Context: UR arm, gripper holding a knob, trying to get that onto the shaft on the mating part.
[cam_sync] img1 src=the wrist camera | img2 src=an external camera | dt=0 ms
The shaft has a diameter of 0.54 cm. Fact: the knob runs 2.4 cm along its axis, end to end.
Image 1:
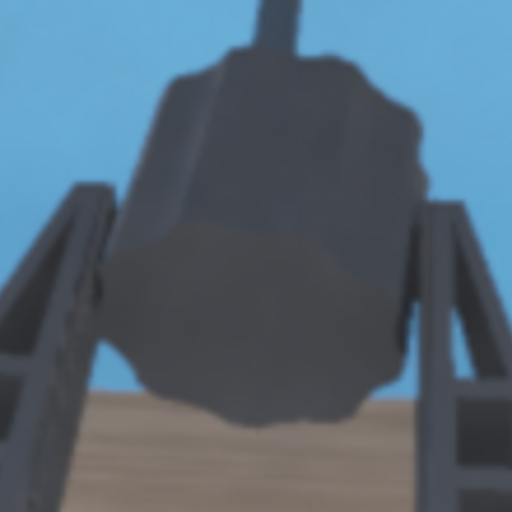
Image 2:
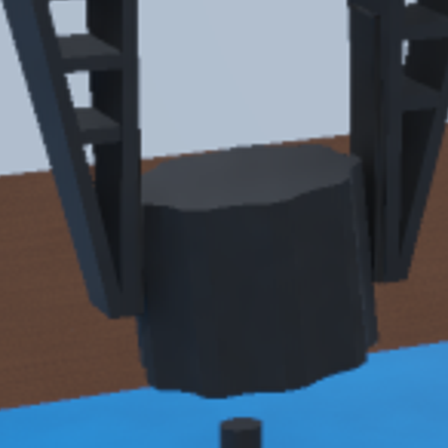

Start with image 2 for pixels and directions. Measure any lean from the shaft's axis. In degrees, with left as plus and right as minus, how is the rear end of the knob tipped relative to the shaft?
+5°

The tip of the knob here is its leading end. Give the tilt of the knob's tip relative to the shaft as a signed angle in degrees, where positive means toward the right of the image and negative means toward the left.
+5°

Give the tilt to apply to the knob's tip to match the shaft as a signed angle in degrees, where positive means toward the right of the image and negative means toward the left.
-5°

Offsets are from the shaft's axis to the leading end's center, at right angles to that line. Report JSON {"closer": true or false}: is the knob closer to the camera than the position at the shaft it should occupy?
{"closer": false}

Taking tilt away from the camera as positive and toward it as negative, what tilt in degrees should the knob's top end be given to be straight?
+2°

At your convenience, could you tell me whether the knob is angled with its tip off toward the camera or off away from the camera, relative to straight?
Away

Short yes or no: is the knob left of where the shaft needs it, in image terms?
No

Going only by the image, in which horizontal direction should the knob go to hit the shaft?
Leftward

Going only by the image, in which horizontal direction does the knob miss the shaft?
Rightward
